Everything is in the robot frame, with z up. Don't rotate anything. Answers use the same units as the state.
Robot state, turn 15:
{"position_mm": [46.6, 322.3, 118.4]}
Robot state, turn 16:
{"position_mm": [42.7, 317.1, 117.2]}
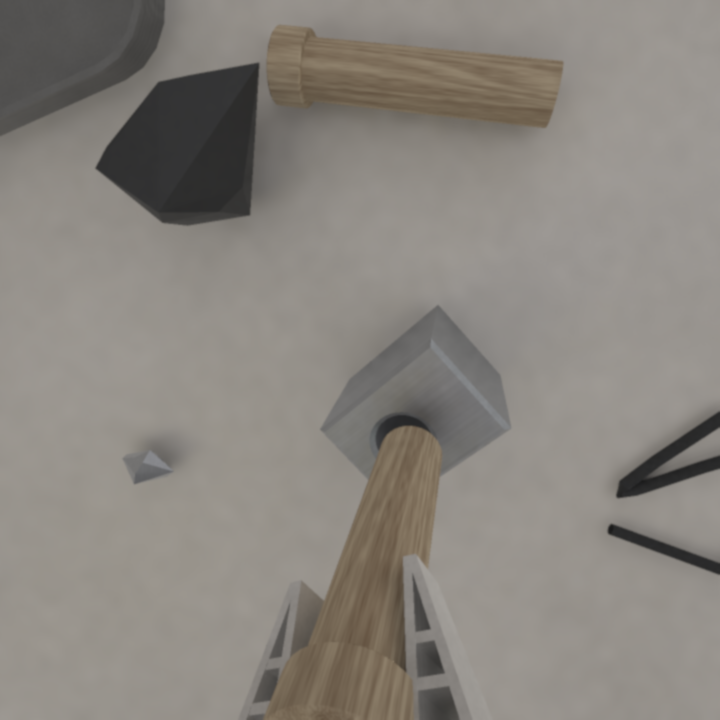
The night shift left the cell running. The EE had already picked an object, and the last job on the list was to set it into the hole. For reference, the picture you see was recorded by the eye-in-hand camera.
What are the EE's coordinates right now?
[42.7, 317.1, 117.2]
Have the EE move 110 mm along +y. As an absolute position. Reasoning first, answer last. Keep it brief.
Now at [42.7, 317.1, 117.2]
Move by [0.0, 110.0, 0.0]
x: 42.7 + 0.0 = 42.7
y: 317.1 + 110.0 = 427.1
z: 117.2 + 0.0 = 117.2
So: [42.7, 427.1, 117.2]
